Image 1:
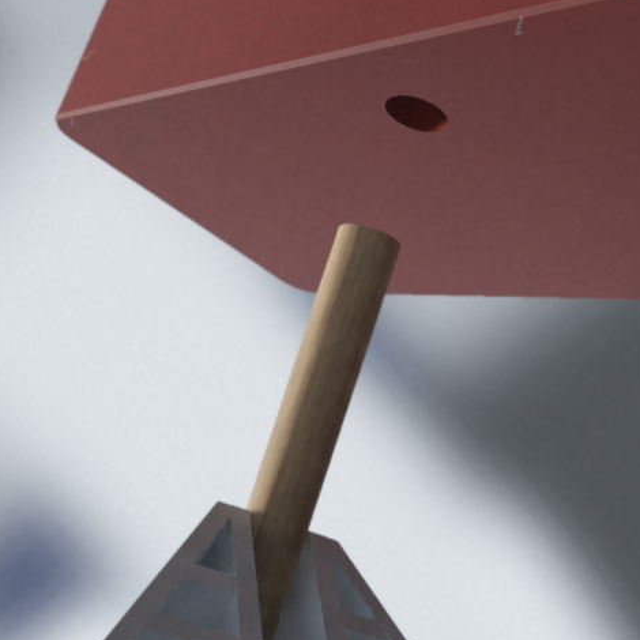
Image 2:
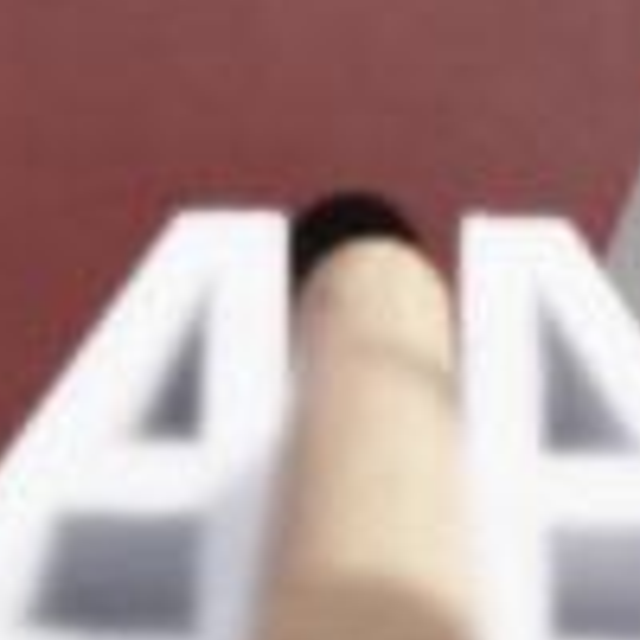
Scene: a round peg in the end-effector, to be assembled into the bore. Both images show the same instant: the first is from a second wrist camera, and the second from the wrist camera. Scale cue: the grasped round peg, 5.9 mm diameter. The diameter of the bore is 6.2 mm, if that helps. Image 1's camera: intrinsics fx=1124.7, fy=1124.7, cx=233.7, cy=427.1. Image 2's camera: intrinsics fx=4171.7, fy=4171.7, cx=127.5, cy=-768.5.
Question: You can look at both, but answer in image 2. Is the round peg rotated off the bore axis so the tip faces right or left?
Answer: Right
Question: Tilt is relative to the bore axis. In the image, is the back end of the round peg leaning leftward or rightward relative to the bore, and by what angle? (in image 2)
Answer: Leftward, 4°
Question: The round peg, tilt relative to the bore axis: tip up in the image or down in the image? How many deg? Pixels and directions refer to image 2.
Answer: 4 degrees down
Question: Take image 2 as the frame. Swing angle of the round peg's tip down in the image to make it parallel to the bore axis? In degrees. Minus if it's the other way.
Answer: -4
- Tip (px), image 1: [369, 237]
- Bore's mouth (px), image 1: [416, 114]
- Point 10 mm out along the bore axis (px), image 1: [379, 210]
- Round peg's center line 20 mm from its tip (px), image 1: [301, 445]
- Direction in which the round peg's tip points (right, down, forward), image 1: [0.32, -0.95, 0.07]
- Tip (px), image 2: [373, 318]
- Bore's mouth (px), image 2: [352, 263]
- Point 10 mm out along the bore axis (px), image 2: [368, 306]
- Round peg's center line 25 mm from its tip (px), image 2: [372, 404]
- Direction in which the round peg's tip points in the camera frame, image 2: [0.06, 0.14, 0.99]
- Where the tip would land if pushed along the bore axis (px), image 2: [352, 263]
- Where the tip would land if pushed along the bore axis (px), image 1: [416, 114]
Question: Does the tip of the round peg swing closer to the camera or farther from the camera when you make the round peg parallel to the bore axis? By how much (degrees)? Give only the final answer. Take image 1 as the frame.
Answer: 5 degrees farther
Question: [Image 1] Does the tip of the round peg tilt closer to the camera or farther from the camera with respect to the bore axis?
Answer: Closer
